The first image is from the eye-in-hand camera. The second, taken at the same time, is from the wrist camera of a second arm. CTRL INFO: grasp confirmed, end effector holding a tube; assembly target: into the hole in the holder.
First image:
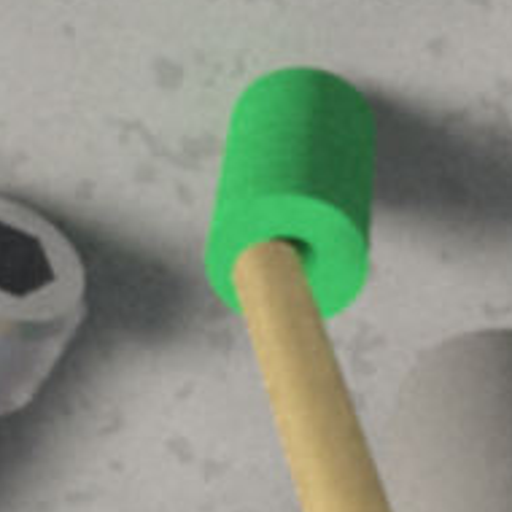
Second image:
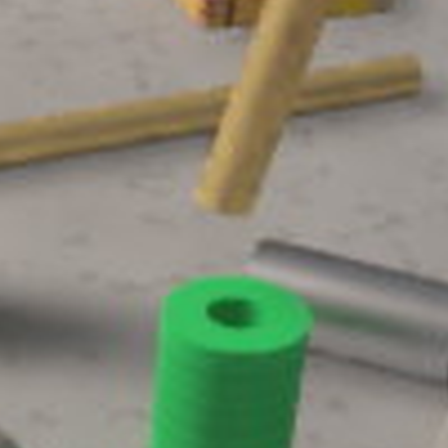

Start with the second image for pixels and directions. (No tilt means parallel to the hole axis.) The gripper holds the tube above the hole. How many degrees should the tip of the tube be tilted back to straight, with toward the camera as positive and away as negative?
-6.6°
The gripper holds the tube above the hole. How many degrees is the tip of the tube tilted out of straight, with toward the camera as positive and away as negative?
+6.6°
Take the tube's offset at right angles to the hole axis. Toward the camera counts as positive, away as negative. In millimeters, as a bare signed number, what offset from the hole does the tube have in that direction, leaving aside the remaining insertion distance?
-6.7
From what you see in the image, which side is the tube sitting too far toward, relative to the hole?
The left
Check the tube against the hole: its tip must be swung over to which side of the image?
Right
